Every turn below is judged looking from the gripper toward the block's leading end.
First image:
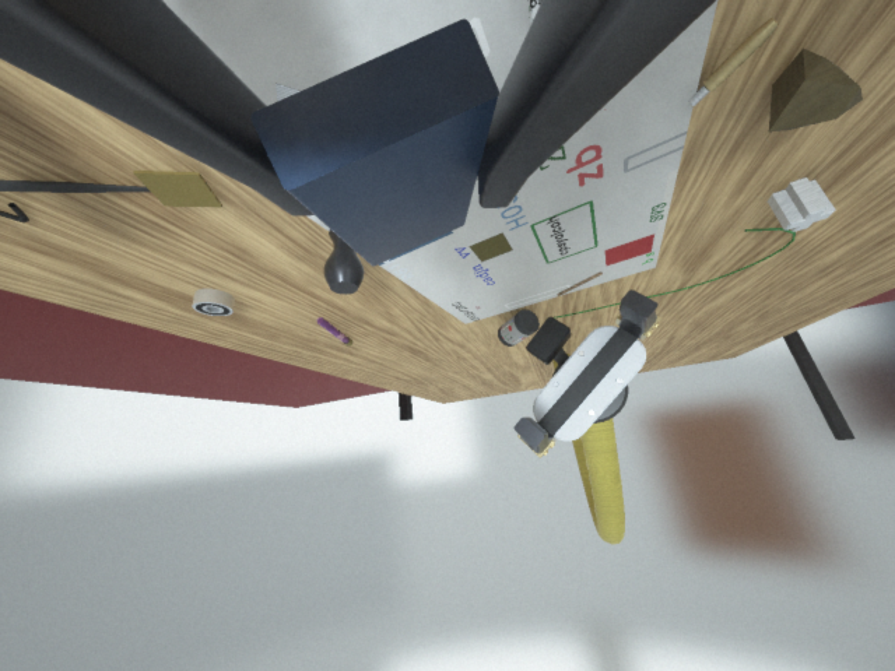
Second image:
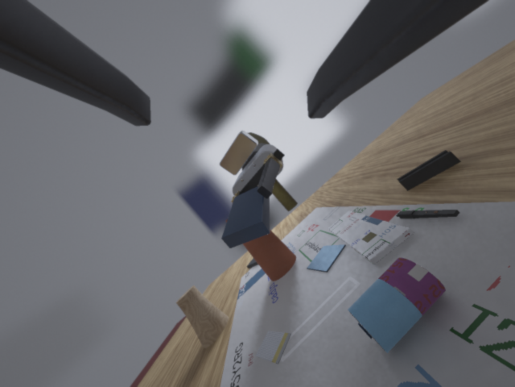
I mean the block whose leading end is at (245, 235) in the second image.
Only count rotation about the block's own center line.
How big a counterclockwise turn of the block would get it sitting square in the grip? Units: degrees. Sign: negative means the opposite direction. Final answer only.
-22
